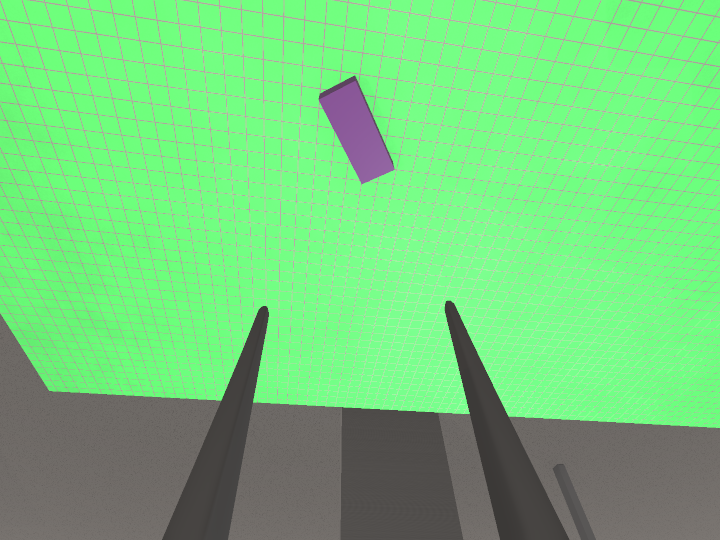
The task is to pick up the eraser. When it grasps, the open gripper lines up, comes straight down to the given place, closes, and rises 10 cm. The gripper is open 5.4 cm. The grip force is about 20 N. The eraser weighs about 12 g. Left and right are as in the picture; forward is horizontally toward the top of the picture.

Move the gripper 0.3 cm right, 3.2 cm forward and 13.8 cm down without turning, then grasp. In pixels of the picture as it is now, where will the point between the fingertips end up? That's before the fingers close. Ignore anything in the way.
[357, 79]

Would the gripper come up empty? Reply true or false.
true

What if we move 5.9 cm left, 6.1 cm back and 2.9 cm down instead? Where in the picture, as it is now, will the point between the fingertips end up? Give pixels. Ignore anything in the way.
[228, 358]

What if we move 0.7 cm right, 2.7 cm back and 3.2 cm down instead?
[372, 298]

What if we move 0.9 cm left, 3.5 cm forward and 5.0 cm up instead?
[299, 381]
